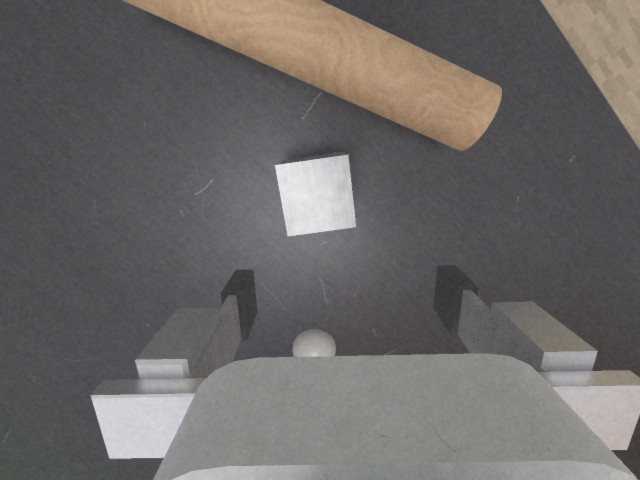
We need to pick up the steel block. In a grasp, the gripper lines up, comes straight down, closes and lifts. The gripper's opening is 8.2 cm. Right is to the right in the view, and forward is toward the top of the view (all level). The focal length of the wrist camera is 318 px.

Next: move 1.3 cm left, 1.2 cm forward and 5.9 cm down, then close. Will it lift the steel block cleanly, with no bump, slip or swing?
Yes

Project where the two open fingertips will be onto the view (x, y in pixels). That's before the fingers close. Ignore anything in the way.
[252, 231] and [383, 228]

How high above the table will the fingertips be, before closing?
3.0 cm
